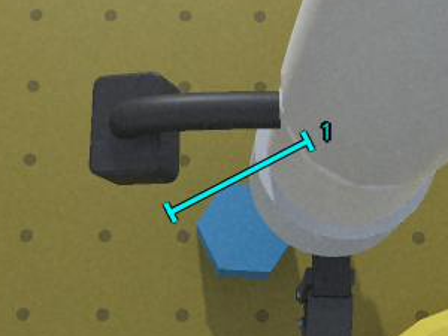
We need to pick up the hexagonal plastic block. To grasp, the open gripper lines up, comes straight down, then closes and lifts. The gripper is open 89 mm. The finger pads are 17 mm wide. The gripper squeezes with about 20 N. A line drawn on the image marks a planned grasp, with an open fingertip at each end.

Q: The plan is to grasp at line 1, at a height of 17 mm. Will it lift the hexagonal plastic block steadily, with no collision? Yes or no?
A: No
